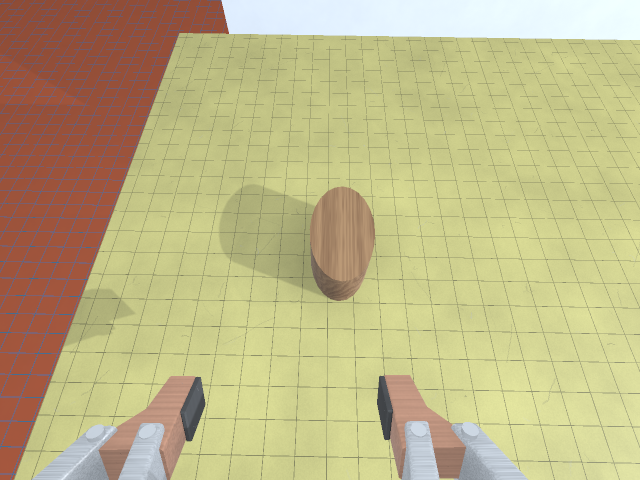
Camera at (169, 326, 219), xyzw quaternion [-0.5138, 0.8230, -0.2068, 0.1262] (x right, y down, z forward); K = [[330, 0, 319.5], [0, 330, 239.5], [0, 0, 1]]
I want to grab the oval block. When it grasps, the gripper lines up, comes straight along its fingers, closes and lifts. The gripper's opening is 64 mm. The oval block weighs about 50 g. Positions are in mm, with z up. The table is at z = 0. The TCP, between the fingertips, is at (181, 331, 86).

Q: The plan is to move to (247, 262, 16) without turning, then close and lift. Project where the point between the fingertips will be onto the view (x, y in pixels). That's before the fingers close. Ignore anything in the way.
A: (351, 252)

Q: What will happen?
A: It's held firmly, and lifts cleanly.
